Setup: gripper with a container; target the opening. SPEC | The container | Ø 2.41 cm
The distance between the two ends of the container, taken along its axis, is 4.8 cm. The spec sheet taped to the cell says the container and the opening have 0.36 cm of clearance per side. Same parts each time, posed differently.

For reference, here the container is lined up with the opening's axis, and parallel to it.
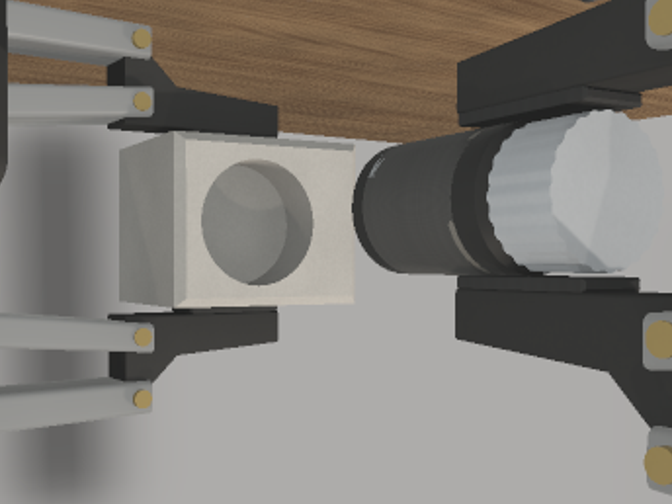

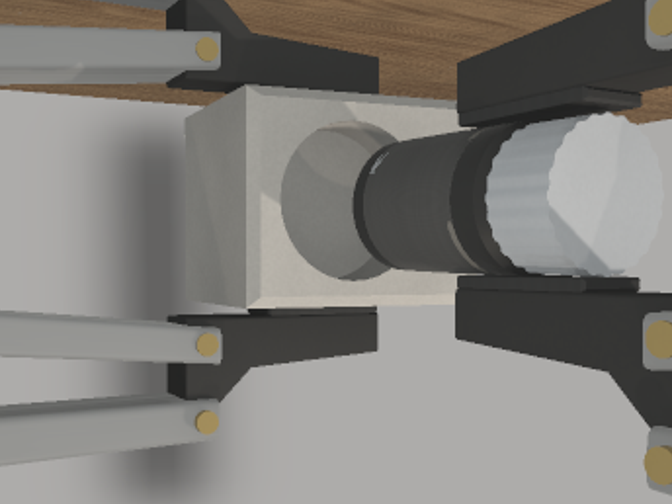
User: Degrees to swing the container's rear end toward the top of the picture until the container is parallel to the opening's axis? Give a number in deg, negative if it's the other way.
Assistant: +2.3
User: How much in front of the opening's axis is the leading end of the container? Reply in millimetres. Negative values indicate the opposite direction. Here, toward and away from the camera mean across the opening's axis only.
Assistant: -5
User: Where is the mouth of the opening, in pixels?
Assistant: (354, 200)

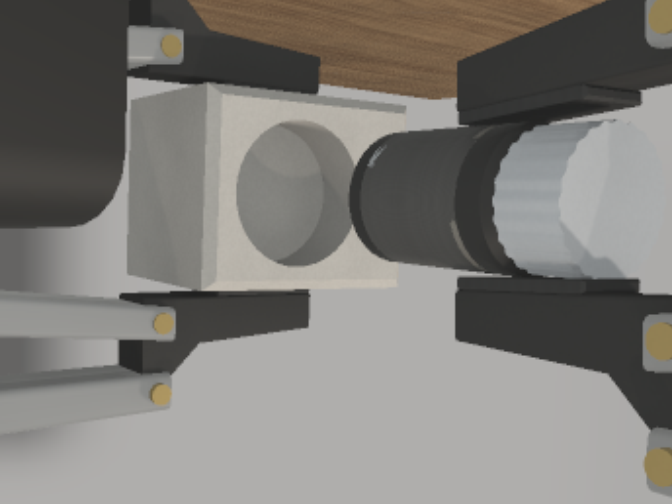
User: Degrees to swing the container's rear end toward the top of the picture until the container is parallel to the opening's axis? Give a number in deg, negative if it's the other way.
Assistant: +0.1
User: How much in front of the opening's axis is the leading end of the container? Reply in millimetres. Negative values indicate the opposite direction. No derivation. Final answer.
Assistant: -3
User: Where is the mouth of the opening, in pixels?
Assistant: (300, 194)

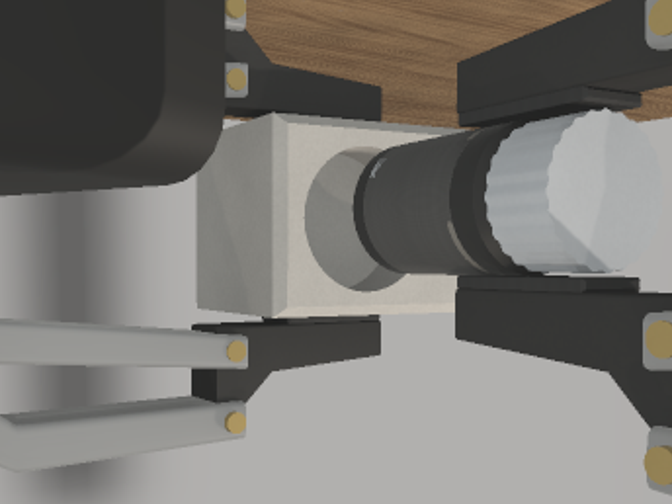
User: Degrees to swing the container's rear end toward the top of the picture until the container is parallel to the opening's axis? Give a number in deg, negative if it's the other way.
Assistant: 0.0
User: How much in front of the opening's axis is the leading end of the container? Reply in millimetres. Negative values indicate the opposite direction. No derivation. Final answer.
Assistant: +7
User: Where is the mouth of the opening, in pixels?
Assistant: (367, 219)

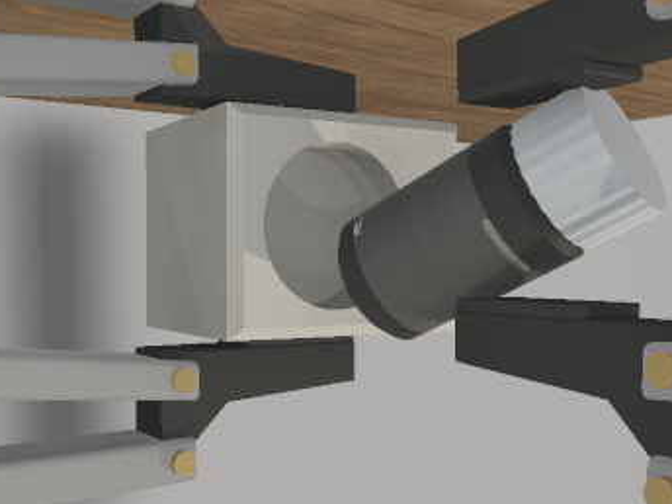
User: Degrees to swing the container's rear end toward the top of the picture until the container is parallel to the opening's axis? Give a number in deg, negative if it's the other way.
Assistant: -25.7
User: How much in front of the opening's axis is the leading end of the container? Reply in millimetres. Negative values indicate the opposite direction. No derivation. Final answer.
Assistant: -4
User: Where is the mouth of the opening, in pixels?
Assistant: (337, 225)

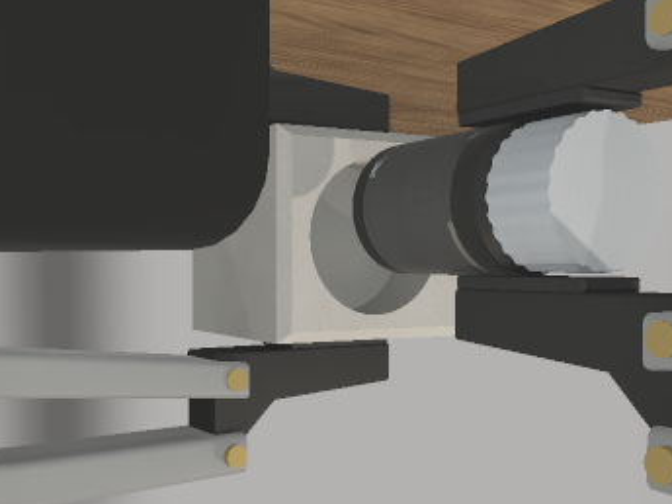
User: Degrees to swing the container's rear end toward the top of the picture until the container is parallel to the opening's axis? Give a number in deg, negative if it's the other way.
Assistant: 0.0
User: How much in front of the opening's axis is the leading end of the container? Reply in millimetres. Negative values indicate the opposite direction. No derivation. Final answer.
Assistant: +2
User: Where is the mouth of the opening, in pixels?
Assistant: (376, 237)

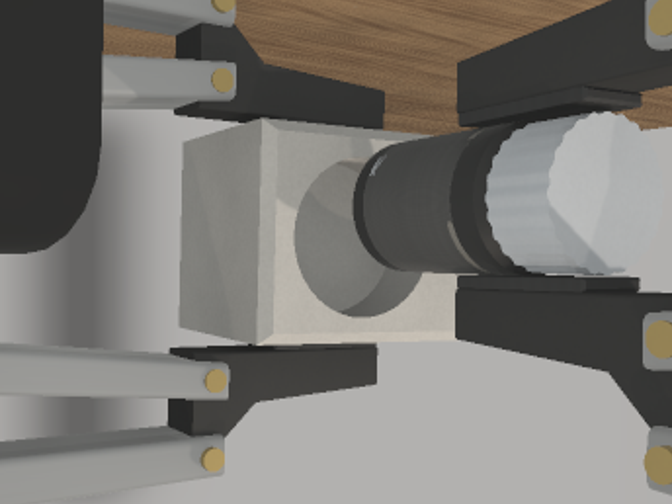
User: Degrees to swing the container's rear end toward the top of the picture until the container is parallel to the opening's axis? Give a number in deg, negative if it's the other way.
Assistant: +0.1
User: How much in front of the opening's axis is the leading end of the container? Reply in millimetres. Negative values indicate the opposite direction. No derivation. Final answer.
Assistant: -4
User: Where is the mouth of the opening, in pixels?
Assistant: (364, 237)

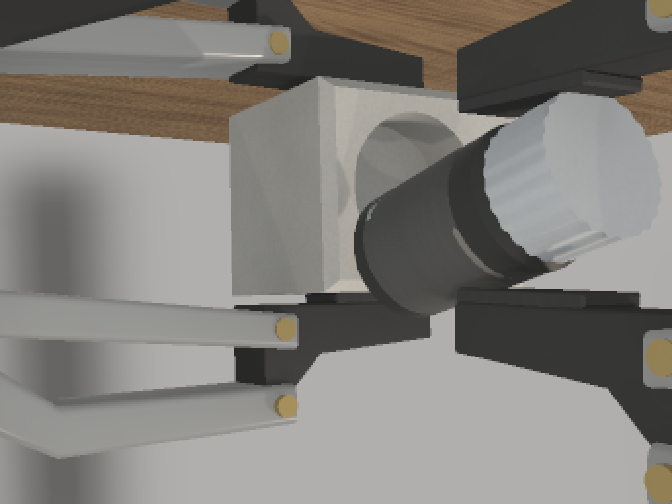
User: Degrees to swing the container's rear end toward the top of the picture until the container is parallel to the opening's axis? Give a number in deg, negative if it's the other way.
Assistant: -13.0
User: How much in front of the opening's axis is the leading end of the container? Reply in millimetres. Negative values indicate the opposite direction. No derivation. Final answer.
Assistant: +14
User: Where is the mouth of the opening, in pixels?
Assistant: (418, 188)
